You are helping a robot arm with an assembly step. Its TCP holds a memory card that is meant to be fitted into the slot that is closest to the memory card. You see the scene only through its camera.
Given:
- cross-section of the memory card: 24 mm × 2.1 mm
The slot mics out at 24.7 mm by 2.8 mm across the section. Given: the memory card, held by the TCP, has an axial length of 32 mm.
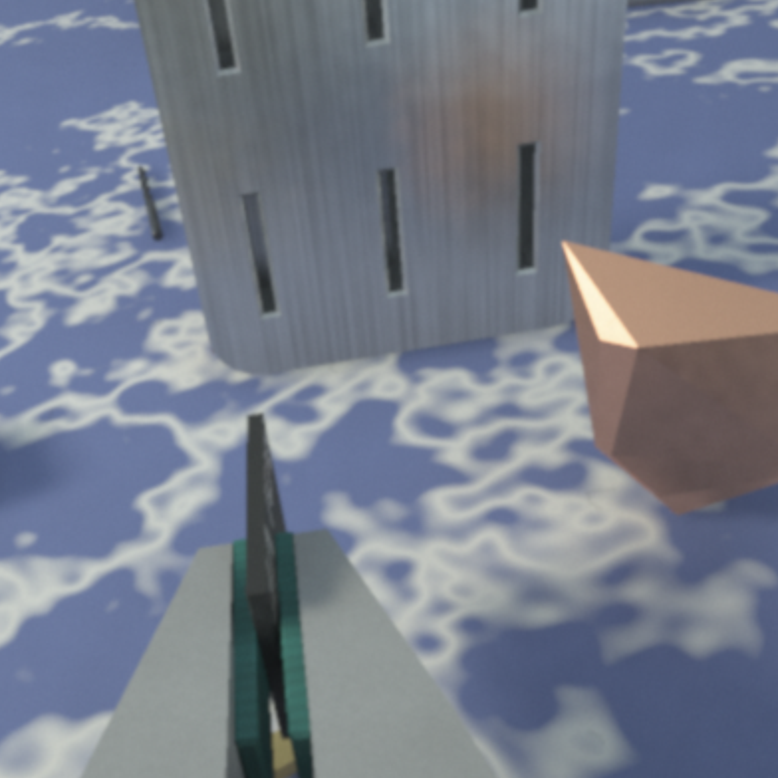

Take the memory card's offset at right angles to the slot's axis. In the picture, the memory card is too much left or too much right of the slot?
Too much left

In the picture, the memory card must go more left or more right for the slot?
More right

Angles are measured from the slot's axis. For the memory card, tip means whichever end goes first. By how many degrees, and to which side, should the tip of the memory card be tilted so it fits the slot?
2.4° to the left

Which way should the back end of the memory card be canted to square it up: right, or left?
It should be canted right.

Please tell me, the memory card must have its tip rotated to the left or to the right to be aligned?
To the left.
